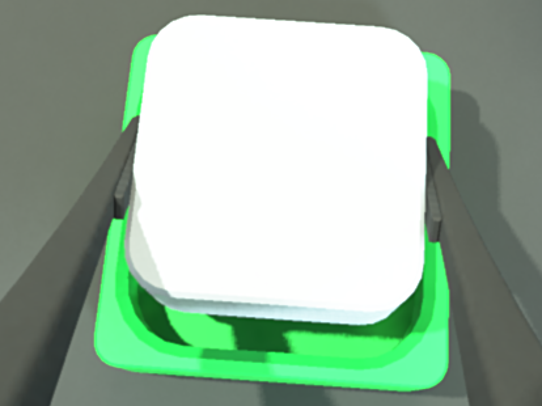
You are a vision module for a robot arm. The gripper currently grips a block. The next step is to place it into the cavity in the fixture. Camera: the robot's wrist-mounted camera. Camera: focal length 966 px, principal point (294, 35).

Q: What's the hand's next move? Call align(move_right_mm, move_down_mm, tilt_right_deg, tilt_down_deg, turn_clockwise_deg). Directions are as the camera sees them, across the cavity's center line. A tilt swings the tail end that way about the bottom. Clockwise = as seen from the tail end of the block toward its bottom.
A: align(0.1, 1.7, 0, 0, 0)
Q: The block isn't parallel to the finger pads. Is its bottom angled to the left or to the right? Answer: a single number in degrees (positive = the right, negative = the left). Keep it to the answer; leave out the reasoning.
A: 1
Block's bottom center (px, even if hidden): (281, 188)
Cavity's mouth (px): (281, 199)
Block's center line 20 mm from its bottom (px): (280, 159)
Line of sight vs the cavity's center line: 12°
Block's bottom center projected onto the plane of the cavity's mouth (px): (281, 189)
